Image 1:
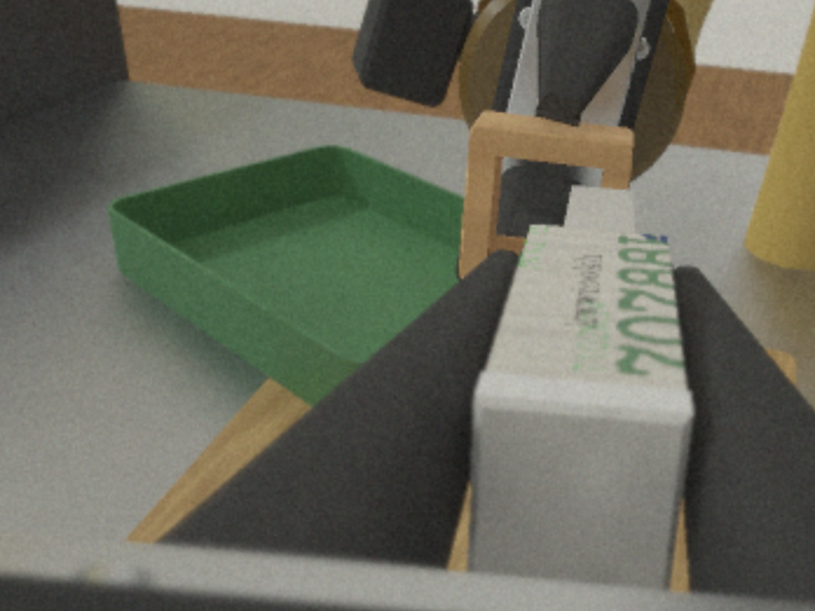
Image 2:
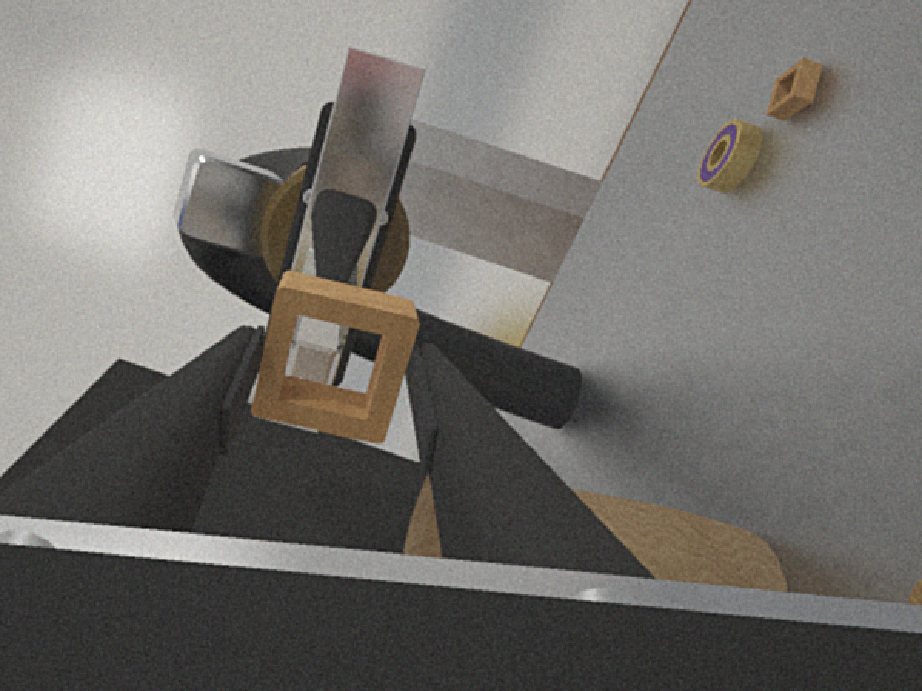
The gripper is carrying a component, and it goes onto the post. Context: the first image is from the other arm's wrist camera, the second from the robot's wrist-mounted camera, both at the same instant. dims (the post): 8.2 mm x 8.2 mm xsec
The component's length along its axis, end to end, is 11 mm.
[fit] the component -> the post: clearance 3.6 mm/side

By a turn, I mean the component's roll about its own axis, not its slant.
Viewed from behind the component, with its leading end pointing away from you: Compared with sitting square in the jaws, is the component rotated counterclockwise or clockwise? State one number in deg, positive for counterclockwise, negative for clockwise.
-8
